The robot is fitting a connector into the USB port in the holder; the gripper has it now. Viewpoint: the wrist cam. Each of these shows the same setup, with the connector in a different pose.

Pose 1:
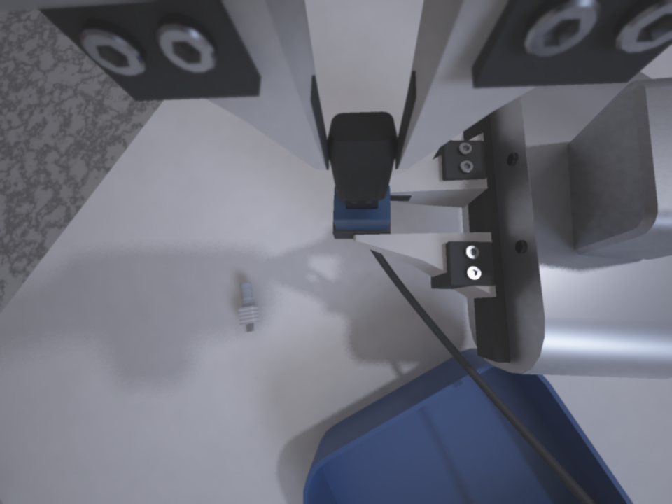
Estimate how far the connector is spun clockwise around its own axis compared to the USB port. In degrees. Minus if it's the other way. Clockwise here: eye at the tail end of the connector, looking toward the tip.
0
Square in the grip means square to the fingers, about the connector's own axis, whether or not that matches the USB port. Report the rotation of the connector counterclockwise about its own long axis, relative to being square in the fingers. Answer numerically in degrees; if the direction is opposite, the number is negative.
0
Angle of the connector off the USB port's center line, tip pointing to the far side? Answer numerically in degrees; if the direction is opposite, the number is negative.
0
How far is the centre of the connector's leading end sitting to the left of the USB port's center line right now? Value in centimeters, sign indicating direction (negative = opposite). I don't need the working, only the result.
0.0
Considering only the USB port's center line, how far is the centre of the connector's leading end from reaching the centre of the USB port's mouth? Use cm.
0.1 cm

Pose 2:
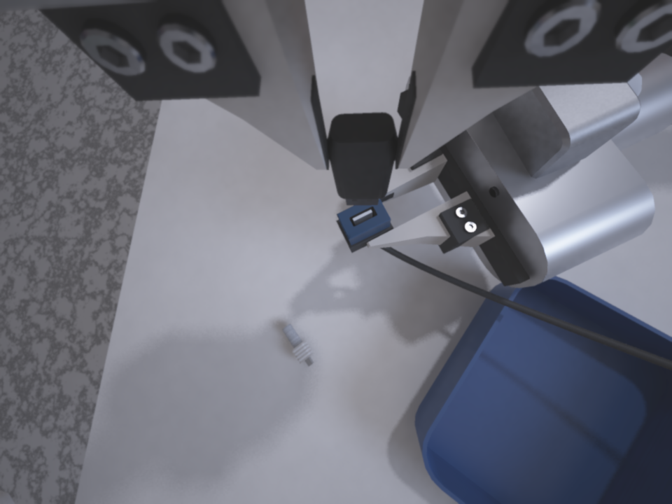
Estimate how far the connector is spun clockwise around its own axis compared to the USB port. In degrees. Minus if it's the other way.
27
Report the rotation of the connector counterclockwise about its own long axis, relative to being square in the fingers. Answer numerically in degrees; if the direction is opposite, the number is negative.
0
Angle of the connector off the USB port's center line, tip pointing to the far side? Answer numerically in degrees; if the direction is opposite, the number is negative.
1
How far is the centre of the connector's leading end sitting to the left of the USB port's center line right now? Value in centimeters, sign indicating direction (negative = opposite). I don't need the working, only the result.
0.0
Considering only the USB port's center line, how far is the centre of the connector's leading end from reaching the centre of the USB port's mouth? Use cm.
2.5 cm

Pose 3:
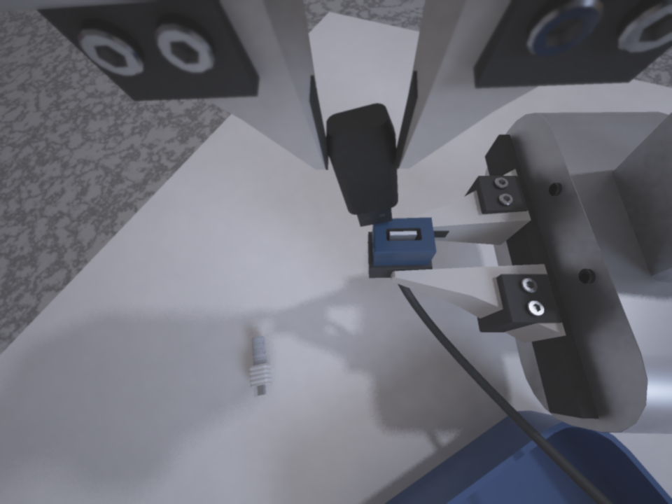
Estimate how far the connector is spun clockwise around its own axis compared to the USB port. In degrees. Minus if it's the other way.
-6
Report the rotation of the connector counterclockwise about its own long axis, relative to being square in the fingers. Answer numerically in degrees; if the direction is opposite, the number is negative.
8
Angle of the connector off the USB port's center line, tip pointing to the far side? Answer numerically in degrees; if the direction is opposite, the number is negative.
2
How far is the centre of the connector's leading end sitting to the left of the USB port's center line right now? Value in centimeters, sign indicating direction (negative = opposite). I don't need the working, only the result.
1.1
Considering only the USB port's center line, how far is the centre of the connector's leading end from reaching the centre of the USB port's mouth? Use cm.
0.1 cm

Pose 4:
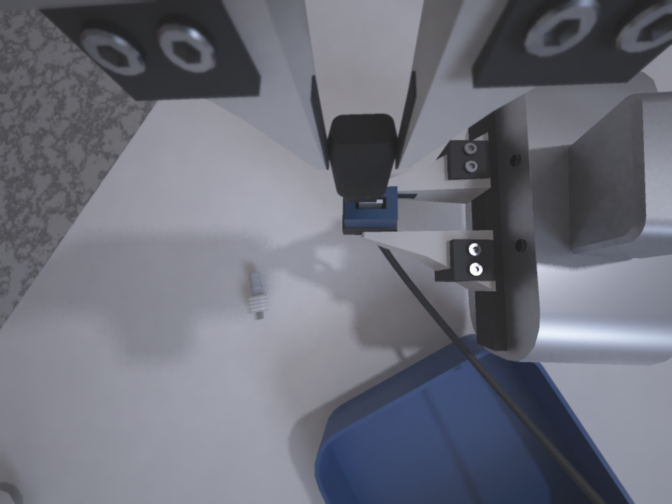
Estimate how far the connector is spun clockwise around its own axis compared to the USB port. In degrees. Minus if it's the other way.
0
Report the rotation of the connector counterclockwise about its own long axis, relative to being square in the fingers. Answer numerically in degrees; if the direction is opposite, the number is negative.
0
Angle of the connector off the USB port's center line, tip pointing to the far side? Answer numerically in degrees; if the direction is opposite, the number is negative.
0
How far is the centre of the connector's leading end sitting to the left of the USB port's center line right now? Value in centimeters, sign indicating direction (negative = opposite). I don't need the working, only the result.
0.4
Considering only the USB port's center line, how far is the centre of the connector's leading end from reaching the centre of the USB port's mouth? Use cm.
0.7 cm

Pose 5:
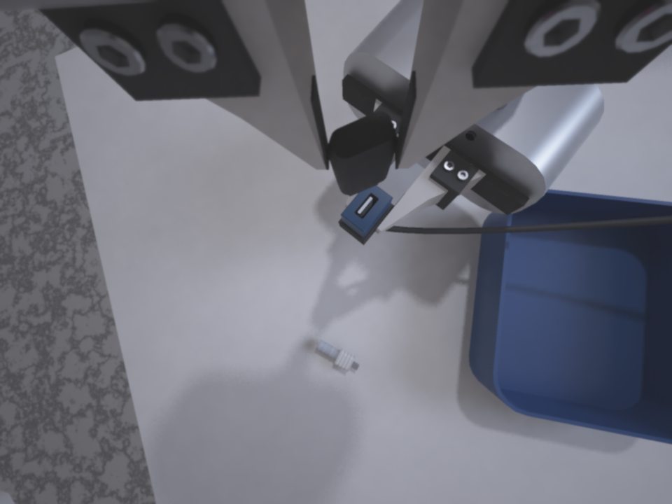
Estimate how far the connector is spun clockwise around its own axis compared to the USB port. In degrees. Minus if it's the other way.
29
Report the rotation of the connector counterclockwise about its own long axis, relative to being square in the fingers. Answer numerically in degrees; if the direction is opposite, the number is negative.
23
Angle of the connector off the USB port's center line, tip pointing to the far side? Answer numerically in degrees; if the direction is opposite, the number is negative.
7
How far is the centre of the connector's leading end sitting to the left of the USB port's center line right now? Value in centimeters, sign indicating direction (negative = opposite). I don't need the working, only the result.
0.2
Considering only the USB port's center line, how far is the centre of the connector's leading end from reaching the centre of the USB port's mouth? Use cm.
2.5 cm
